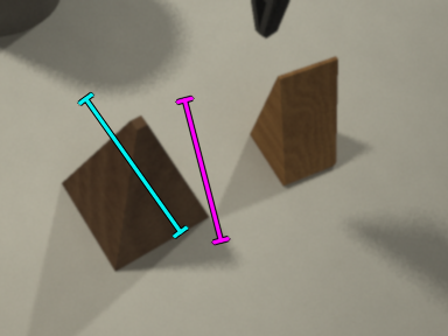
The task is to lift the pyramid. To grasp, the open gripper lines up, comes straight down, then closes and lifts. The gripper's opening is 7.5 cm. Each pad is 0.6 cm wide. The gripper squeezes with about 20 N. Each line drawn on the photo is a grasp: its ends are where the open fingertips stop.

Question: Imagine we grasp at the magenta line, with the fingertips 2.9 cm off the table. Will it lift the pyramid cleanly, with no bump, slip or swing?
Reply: No
